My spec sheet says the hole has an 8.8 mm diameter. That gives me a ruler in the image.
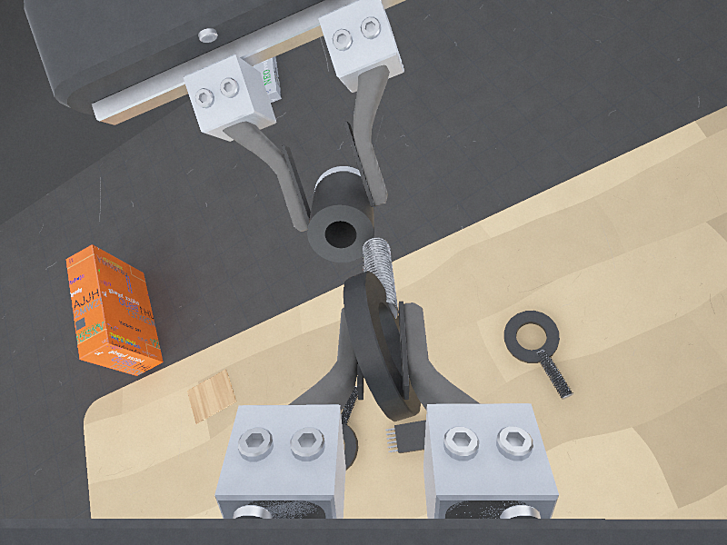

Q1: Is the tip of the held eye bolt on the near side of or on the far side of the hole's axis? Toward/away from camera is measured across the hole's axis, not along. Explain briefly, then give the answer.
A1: Tip at (376, 249), hole at (340, 234)
Gap along the axis ≈ 0.3 mm
Pushed straight in, it lands at (376, 248)
Its miss has a component of 12.7 px to the far side
Scale that way ≈ 3.06 px/mm
Offset = 12.7 / 3.06 = 4.2 mm
Answer: far side
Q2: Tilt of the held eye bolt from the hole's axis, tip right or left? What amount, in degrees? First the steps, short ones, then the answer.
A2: Tip at (376, 249)
50 mm back along its center line: (386, 377)
If it were straight, that would be at (379, 382)
The difference has a component of 6.7 px right
At about 4.98 px/mm, that's 6.7 / 4.98 = 1.3 mm
Its rear end leans asin(1.3 / 50) = 1° that way, so its tip points left
Answer: 1° left
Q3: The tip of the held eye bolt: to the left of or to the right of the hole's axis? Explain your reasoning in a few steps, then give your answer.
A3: Tip at (376, 249), hole at (340, 234)
Gap along the axis ≈ 0.3 mm
Pushed straight in, it lands at (376, 248)
Its miss has a component of 35.7 px right
Scale that way ≈ 3.59 px/mm
Offset = 35.7 / 3.59 = 9.9 mm
Answer: right
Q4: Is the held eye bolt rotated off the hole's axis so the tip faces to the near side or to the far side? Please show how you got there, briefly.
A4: If it were straight, the held eye bolt would be seen about 33° from end-on
It's seen about 31° from end-on
Its rear end leans 33 - 31 = 2° to the near side, so its tip points to the far side
Answer: far side
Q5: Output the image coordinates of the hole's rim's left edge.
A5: (324, 234)
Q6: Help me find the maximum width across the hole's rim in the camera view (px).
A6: 32
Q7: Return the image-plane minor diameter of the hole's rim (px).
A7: 27
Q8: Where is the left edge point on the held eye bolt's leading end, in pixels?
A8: (362, 248)
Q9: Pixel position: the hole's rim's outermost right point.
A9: (356, 235)
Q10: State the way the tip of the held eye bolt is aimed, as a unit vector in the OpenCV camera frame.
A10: [-0.02, -0.55, 0.83]
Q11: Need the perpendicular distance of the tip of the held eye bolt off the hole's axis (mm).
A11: 10.8
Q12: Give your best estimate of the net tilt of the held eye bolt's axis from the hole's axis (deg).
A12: 2
